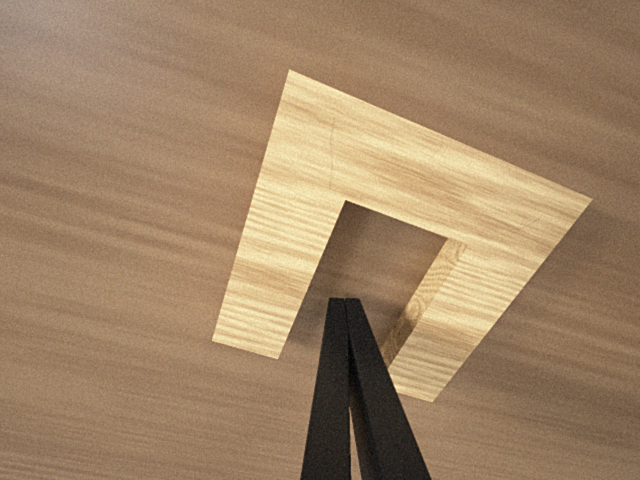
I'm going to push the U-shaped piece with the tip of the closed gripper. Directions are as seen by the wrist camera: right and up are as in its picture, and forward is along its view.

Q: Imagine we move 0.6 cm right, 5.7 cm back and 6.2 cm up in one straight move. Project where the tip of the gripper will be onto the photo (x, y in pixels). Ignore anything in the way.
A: [403, 67]

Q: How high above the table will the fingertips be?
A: 3.3 cm

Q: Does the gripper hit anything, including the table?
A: No

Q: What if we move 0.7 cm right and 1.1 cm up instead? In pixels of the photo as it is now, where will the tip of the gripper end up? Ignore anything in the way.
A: [362, 291]

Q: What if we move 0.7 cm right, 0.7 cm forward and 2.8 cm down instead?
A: [358, 382]

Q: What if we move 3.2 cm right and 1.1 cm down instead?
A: [425, 349]

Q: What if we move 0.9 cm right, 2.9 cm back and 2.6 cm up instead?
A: [383, 257]
